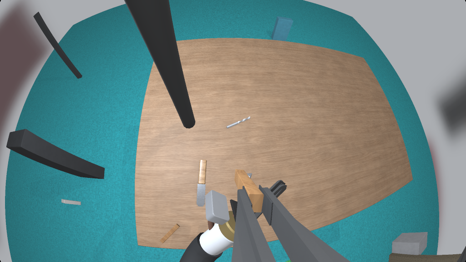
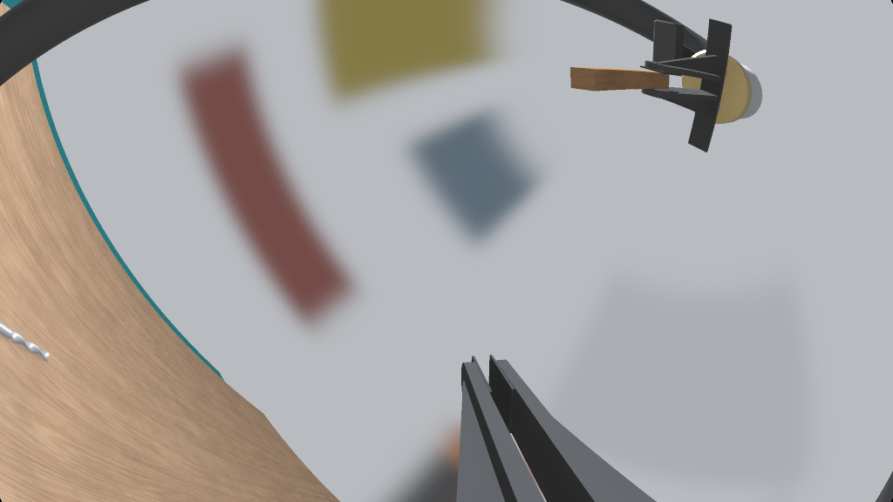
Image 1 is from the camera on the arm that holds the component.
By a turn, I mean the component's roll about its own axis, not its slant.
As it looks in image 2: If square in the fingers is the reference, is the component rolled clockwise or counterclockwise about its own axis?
Counterclockwise
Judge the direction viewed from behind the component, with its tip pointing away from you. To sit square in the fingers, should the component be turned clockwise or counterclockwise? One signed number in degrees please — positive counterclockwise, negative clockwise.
7
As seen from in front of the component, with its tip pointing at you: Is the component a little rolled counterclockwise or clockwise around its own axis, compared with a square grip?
Counterclockwise
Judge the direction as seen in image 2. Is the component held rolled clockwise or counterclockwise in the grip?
Counterclockwise
